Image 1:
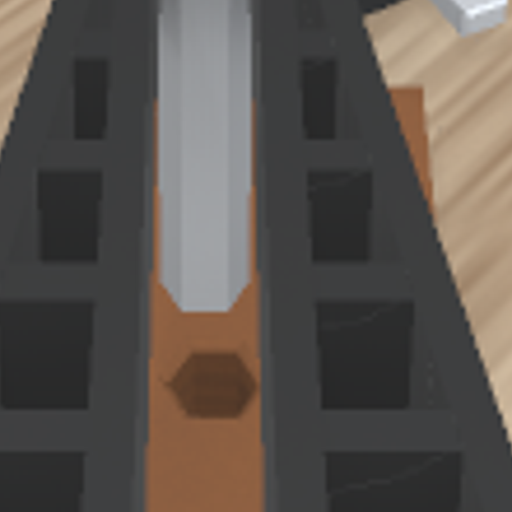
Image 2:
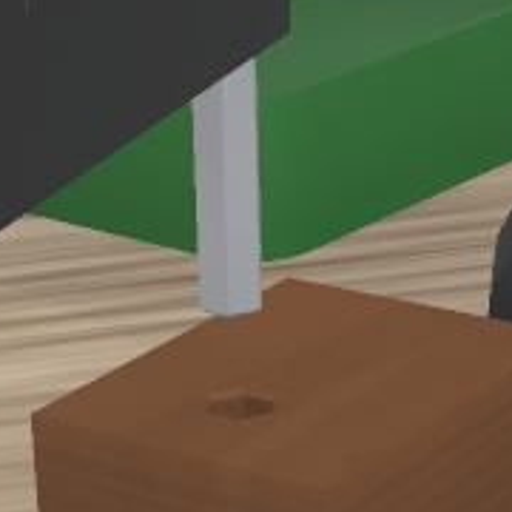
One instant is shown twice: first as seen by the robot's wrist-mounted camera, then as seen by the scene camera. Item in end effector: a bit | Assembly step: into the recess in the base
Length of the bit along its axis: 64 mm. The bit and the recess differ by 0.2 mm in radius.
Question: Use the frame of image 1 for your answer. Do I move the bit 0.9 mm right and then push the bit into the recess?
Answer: Yes. It's already straight, so go ahead.
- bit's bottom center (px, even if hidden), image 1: (204, 285)
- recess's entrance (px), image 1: (213, 378)
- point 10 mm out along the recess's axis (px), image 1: (214, 301)
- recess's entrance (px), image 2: (240, 402)
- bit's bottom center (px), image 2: (231, 307)
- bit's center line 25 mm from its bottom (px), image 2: (224, 99)
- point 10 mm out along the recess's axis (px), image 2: (238, 324)
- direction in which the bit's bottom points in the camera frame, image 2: [0.05, 0.90, 0.43]
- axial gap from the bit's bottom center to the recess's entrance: 12.0 mm
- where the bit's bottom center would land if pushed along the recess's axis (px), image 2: (234, 401)
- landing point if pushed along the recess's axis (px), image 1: (204, 377)

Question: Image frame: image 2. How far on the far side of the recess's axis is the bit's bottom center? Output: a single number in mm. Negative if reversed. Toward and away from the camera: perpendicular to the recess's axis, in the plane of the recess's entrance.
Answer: +0.6

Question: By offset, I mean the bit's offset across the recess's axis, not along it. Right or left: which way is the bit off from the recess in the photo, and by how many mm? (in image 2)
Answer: Left, 0.7 mm

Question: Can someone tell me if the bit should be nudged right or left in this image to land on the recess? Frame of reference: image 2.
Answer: It should be nudged right.

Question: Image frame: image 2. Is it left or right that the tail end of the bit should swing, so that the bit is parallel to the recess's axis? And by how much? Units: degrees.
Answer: 0°

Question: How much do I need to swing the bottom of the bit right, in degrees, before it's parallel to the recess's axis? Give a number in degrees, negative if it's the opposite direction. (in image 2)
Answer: 0
